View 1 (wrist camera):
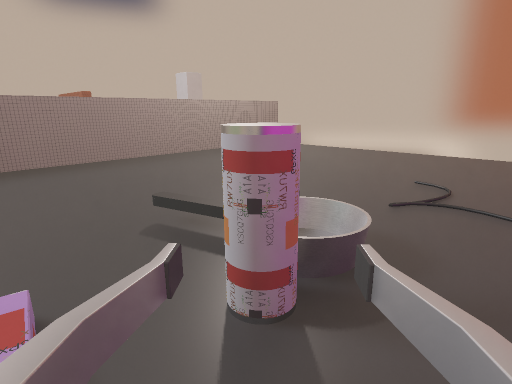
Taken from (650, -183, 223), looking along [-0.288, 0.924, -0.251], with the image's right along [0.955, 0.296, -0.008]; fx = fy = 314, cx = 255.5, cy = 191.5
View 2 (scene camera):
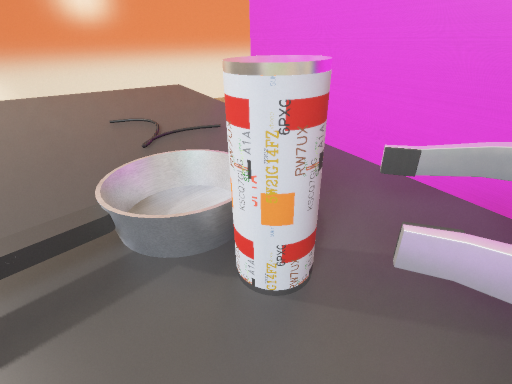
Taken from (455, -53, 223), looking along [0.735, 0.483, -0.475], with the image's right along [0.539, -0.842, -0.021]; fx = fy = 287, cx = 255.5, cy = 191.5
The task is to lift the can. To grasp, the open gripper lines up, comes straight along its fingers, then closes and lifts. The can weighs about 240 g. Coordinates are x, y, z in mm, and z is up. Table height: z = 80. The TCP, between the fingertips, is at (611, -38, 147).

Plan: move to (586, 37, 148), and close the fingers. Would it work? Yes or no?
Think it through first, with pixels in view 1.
Open fingertips: (202, 210) and (319, 211)
Their height above the table: 68 mm
Way in: clear.
The fingers overlap it by 42 mm from their tips.
Width at the pads: 52 mm
Once gripped, the pads press on it head-on.
Weight: about 240 g
Center of mass: (261, 219)
The pads can hold that.
Answer: Yes

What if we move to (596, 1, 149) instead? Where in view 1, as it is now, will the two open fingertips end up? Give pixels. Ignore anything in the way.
(192, 227) and (330, 227)

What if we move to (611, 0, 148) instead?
(212, 231) and (355, 232)

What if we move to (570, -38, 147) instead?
(116, 250) and (276, 251)

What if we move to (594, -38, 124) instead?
(158, 292) and (319, 294)

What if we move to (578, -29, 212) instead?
(126, 132) and (296, 131)

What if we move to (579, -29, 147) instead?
(139, 245) and (295, 247)

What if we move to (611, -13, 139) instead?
(203, 253) and (354, 254)
